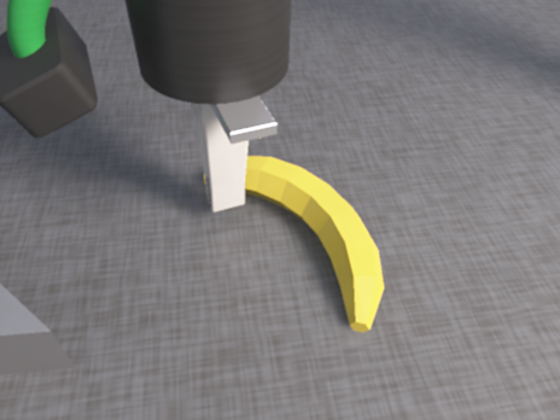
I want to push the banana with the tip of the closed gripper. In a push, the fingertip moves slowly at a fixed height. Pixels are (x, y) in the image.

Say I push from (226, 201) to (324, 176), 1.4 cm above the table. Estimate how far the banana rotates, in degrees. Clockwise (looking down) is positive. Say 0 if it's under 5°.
43
